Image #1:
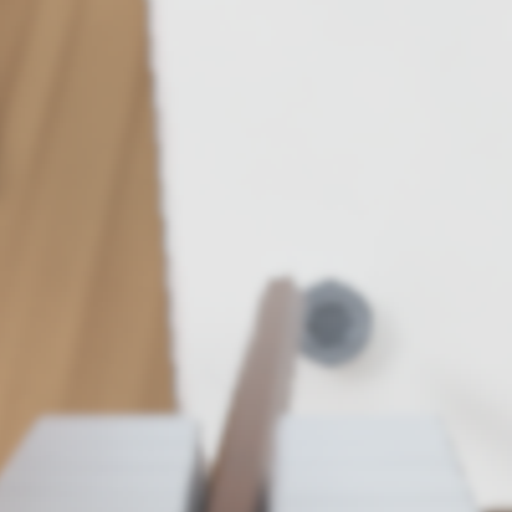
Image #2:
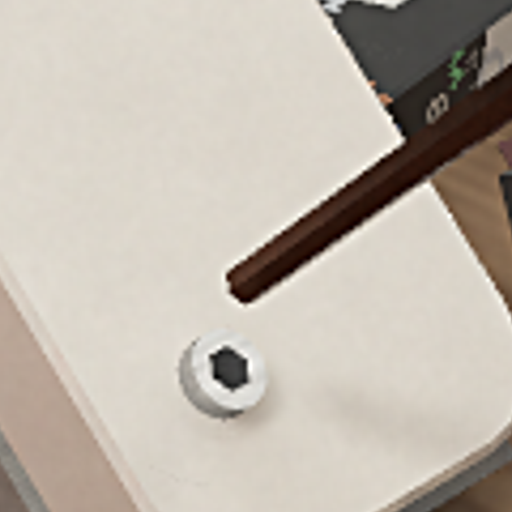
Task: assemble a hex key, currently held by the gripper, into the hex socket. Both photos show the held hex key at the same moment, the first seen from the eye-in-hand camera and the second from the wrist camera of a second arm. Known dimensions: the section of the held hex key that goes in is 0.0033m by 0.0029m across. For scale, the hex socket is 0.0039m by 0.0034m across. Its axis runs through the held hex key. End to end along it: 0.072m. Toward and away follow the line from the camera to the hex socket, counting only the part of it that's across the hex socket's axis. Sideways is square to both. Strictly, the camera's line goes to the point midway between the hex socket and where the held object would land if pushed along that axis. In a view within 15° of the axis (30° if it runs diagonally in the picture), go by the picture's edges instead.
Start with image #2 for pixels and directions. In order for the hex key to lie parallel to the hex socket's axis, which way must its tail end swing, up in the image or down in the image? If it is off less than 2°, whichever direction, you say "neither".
neither
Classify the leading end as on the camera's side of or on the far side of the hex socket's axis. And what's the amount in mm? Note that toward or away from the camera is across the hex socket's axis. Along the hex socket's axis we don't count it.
camera's side, 2.6 mm
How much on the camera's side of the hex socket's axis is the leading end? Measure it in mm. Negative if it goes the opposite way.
2.6
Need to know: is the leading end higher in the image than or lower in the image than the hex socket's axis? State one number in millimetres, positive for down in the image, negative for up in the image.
-4.4
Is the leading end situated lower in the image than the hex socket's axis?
no
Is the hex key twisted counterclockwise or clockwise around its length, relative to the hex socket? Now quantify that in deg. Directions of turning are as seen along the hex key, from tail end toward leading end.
Unclear from this view: somewhere between 25° clockwise and 3° counterclockwise. A closer look or another angle would help.
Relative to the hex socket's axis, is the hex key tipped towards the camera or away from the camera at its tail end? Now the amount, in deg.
0°
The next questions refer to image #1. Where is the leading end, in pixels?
(281, 295)
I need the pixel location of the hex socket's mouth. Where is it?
(330, 324)
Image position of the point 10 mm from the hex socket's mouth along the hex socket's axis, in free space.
(328, 349)
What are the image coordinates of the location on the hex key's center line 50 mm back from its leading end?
(242, 493)
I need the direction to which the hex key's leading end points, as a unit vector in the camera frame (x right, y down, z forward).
[-0.01, -0.06, 1.00]
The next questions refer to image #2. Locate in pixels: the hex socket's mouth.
(229, 368)
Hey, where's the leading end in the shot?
(242, 286)
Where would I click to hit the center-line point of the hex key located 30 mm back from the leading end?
(473, 119)
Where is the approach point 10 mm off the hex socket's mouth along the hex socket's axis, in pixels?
(296, 320)
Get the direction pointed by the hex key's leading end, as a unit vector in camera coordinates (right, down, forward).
[-0.49, 0.37, 0.79]
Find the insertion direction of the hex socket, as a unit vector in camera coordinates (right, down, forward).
[-0.48, 0.39, 0.79]
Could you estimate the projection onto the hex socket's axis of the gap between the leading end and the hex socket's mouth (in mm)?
10.4 mm
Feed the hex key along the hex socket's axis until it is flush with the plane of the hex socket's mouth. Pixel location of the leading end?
(174, 338)
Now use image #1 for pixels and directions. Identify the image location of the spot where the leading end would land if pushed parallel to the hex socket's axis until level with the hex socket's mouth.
(286, 274)
